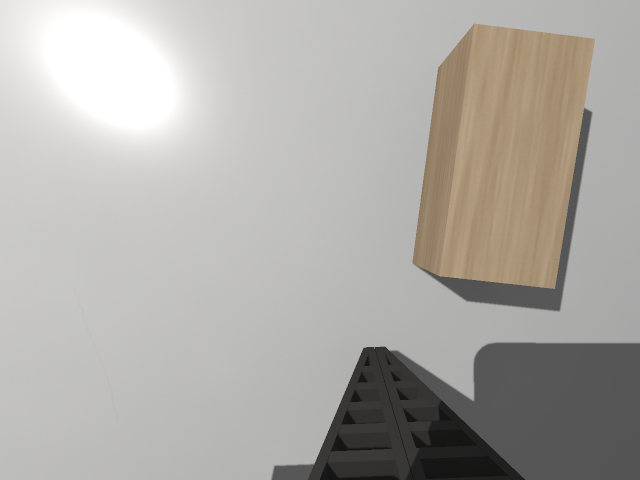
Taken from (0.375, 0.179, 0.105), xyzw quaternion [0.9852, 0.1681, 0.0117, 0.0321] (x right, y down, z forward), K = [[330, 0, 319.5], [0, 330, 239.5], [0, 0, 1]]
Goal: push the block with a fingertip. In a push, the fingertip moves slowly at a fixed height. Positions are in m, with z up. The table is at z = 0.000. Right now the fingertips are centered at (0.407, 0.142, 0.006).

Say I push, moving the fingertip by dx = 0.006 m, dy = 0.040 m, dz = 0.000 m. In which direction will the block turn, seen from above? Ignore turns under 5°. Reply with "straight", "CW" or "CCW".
straight

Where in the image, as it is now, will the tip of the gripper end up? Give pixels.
(437, 247)
